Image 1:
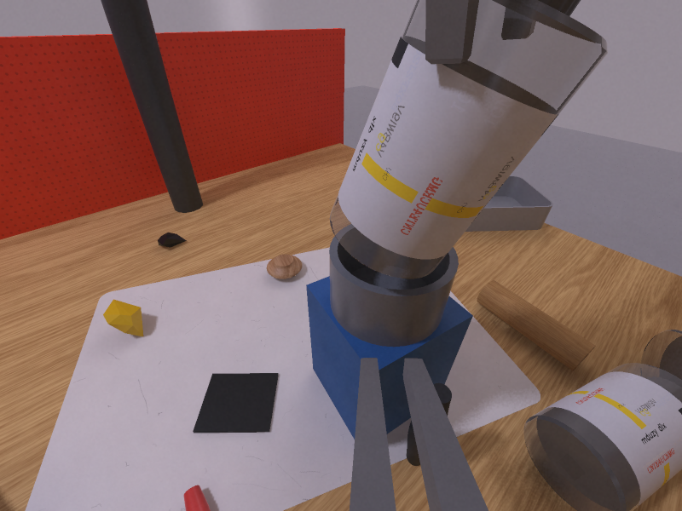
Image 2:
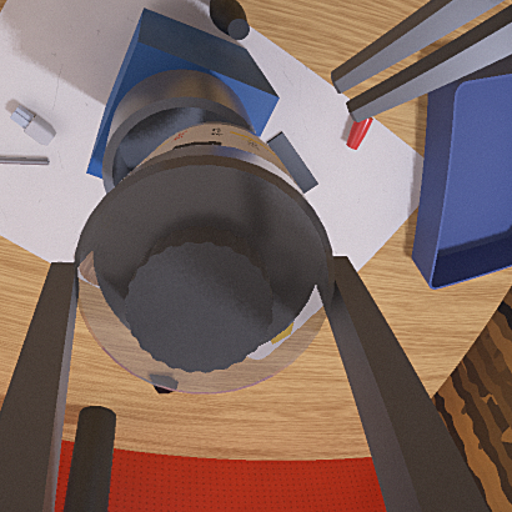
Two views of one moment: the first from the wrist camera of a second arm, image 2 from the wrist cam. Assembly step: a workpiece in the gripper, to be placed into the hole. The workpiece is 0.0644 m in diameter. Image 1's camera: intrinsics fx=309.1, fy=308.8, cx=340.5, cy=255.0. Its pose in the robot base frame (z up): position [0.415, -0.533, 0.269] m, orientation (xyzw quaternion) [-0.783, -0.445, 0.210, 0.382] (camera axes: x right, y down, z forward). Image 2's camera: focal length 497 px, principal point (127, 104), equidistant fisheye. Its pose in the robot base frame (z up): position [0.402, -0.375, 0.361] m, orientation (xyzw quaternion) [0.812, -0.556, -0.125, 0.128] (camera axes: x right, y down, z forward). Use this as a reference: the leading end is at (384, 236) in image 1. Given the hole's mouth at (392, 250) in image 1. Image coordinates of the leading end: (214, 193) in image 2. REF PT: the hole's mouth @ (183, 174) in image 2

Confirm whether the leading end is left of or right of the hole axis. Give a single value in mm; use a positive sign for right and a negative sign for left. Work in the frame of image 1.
-6.0
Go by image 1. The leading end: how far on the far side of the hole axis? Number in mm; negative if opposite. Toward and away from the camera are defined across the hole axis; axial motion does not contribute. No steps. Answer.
-11.2
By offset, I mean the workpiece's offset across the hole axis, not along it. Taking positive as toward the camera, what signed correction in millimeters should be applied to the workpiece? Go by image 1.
-11.2 mm
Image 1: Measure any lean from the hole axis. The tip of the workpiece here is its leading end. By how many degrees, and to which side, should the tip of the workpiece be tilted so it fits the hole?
19° to the right
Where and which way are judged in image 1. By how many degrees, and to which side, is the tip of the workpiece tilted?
19° to the left
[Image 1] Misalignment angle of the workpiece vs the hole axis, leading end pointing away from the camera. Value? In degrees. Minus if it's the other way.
1
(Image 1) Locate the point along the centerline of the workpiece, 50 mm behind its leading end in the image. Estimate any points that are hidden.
(431, 155)
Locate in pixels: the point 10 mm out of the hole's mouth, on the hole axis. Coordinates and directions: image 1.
(394, 237)
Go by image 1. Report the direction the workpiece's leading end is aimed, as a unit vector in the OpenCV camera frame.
[-0.33, 0.69, 0.64]
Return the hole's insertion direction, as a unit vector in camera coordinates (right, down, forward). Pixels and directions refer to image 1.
[-0.01, 0.78, 0.62]
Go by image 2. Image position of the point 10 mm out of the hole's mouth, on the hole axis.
(184, 184)
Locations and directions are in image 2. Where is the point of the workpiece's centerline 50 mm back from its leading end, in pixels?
(210, 225)
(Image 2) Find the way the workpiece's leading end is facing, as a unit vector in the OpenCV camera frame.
[0.20, -0.04, 0.98]
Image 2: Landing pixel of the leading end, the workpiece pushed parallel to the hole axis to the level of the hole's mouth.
(210, 175)
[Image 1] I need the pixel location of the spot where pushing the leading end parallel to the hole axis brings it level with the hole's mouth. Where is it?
(381, 260)
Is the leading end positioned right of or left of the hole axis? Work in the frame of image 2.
right
